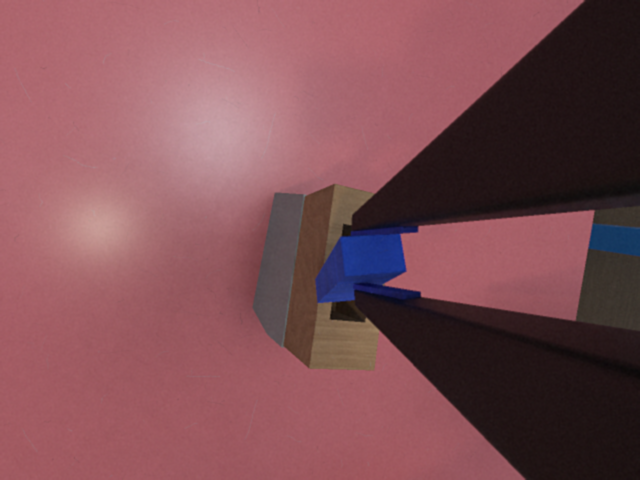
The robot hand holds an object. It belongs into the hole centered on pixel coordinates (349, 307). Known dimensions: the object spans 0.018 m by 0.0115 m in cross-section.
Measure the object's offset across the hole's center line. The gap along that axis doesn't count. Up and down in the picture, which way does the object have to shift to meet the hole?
Down

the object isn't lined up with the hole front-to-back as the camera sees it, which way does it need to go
back, away from the camera

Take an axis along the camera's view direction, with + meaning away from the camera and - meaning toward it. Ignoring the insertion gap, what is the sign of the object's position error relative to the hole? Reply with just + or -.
-

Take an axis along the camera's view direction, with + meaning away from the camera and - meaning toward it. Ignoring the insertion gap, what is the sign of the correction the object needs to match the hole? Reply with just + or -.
+

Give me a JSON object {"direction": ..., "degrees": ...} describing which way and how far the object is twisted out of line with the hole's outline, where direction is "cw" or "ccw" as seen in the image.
{"direction": "ccw", "degrees": 11}

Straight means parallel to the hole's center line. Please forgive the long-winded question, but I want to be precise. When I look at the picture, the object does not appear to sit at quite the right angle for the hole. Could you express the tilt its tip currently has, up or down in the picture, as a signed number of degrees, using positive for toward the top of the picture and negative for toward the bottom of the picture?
-9°

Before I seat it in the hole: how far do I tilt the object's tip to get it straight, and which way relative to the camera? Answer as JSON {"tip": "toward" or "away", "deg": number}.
{"tip": "toward", "deg": 19}

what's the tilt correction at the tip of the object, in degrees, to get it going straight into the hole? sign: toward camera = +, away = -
+19°

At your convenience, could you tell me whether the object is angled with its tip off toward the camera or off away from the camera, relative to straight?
Away
